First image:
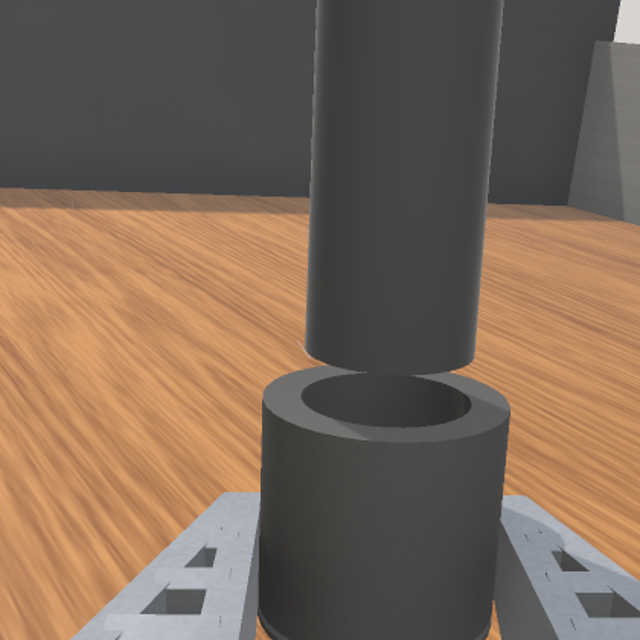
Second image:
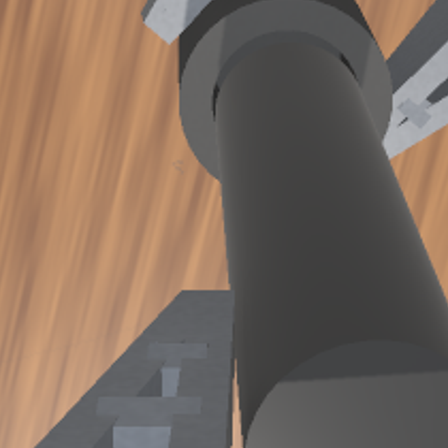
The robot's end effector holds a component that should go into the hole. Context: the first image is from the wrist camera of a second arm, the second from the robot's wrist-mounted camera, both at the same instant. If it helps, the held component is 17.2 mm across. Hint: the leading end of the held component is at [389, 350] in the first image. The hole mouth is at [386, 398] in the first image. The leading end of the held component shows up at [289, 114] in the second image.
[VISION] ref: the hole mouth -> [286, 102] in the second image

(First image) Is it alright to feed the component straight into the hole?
Yes. It's lined up and straight, so guide it straight in.
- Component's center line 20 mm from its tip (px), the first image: [401, 149]
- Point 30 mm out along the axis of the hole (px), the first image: [403, 97]
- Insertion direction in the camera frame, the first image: [-0.05, 0.96, 0.28]
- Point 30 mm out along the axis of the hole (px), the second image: [308, 191]
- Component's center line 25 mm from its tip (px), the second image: [308, 190]
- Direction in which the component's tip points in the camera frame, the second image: [-0.11, -0.31, 0.95]
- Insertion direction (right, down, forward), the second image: [-0.11, -0.31, 0.95]
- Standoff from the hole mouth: 5.2 mm
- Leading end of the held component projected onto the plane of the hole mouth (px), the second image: [286, 101]
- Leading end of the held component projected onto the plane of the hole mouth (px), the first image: [386, 398]
